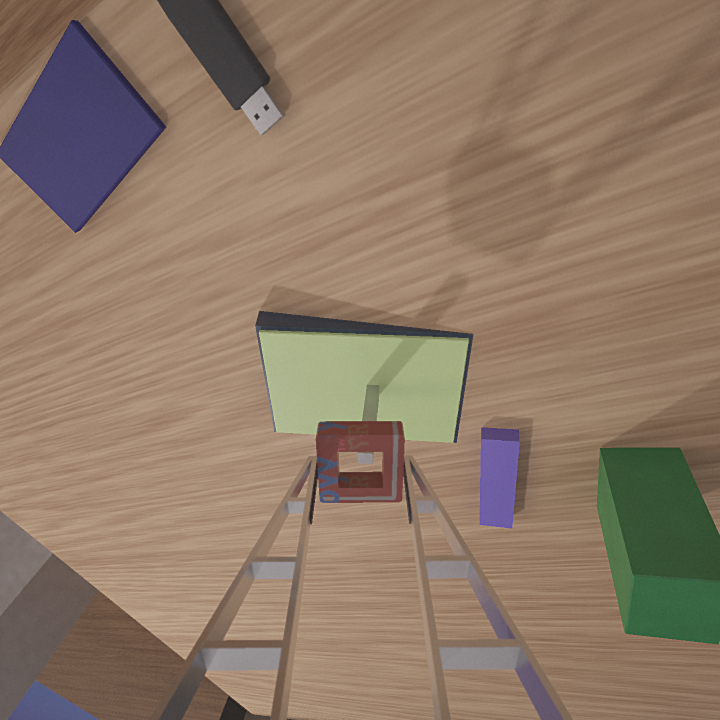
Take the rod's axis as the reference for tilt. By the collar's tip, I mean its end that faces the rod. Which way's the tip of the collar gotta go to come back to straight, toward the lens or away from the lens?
Toward
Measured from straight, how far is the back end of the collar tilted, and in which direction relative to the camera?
10°, toward the camera
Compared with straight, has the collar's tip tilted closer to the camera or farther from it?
Farther from the camera.
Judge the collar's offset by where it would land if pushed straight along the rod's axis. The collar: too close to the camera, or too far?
Too close
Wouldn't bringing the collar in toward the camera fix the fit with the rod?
No
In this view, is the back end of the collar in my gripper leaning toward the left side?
No
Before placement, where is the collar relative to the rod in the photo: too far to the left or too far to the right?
It's too far to the left.
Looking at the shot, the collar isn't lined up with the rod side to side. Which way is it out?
Left
